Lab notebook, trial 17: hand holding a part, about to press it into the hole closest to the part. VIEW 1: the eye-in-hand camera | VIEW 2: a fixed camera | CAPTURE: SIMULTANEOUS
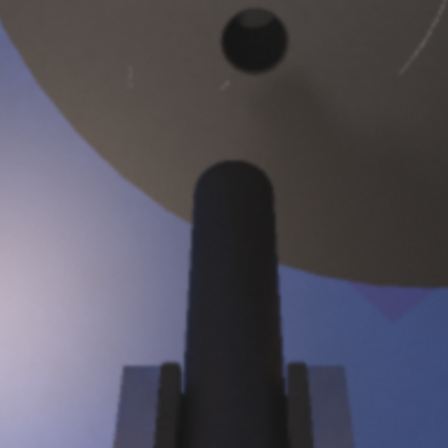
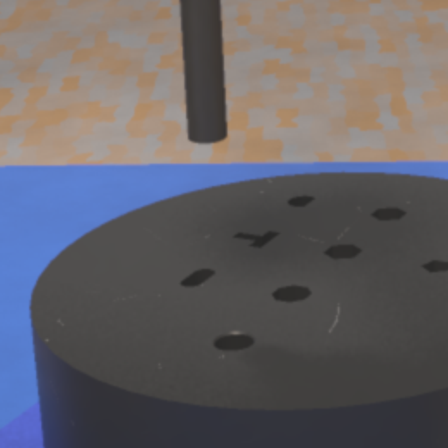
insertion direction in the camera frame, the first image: [0.00, -0.56, 0.83]
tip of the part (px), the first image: (233, 196)

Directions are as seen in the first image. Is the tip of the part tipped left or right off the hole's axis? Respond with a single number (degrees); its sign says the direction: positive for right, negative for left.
0
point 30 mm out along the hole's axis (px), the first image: (257, 98)
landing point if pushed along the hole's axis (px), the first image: (234, 41)
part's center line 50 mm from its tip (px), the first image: (233, 403)
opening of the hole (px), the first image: (254, 42)

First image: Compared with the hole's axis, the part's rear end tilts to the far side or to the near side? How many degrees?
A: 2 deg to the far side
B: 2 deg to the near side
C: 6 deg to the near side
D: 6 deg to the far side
A

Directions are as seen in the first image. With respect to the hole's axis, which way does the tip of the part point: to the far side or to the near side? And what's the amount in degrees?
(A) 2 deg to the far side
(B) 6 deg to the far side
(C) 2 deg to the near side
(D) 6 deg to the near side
C
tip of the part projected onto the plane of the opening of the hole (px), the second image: (221, 343)
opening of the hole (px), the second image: (234, 341)
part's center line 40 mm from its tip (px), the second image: (200, 11)
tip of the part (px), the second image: (207, 136)

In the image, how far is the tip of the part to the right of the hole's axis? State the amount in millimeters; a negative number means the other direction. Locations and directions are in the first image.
-4.0

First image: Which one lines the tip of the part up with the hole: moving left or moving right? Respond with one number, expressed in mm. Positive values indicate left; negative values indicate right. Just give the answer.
-4.0
